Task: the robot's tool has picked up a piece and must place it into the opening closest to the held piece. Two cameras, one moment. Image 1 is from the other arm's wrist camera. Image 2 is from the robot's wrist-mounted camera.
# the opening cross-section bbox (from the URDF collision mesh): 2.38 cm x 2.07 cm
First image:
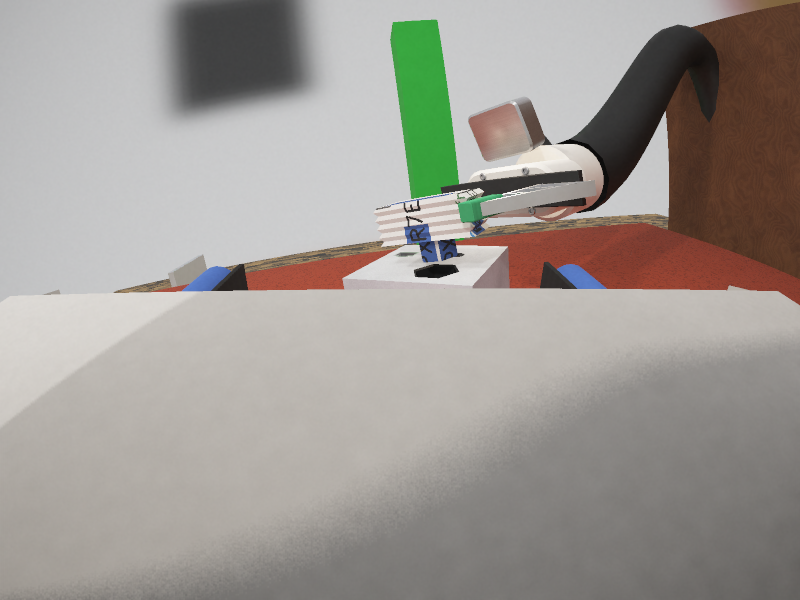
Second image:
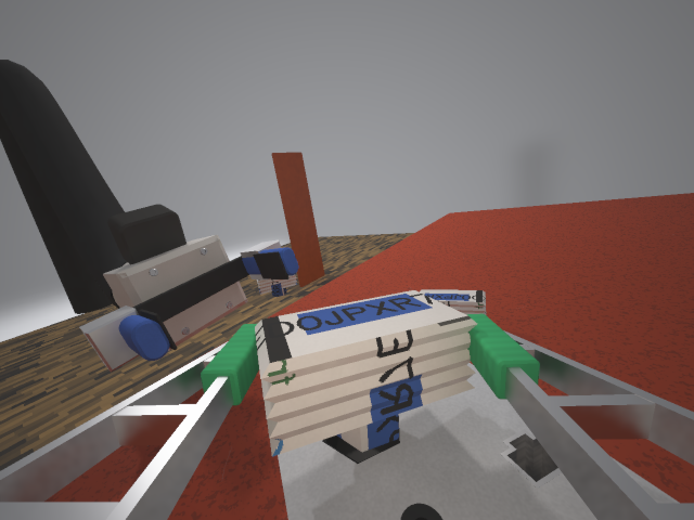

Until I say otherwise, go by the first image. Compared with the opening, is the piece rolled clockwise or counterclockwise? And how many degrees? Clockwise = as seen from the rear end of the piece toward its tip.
0.9 deg clockwise
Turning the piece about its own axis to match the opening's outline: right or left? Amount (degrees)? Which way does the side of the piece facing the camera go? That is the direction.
0.9 deg right
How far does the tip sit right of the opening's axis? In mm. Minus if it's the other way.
2.6
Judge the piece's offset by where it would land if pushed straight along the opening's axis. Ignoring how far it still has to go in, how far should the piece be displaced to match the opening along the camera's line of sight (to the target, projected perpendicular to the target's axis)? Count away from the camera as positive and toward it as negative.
-4.8 mm
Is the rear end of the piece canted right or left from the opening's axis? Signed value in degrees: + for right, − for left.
-5.4
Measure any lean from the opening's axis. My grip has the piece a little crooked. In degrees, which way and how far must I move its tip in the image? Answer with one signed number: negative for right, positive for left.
5.4°
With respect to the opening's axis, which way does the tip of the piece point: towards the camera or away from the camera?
Towards
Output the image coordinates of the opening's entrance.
(435, 270)
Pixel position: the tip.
(439, 257)
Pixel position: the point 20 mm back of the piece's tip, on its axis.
(432, 219)
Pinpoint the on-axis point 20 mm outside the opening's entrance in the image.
(431, 232)
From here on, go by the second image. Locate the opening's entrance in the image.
(362, 423)
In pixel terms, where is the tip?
(365, 421)
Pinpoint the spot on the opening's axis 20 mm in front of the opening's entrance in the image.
(352, 367)
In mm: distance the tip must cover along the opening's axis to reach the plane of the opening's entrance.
5.7 mm
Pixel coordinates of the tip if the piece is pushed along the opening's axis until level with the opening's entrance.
(368, 437)
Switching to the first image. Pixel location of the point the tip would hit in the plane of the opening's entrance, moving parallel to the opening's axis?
(440, 267)
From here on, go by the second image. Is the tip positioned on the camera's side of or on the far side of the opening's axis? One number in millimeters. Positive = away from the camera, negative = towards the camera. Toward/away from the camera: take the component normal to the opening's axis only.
-5.3
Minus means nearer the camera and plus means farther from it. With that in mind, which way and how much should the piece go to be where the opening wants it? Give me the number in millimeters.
+5.3 mm
